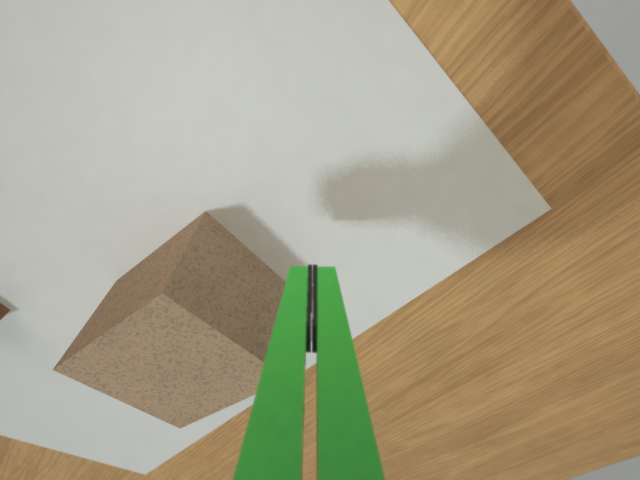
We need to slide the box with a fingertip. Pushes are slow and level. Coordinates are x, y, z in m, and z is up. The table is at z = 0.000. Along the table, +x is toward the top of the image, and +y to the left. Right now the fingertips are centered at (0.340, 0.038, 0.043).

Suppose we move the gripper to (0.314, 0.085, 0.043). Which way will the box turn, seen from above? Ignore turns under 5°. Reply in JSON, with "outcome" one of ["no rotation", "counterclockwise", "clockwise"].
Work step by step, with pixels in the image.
The push goes from (312, 277) to (196, 325).
In the image, it goes mostly left.
The center of mass is at (192, 324). Projected to the push's height, it's at (180, 354).
The push's line passes above the center of mass.
Pushing left, above the center of mass, turns it counterclockwise.
Answer: {"outcome": "counterclockwise"}

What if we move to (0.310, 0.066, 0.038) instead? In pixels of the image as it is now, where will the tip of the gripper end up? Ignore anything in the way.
(247, 322)

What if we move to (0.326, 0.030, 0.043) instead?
(335, 303)

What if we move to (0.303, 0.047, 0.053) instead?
(291, 362)
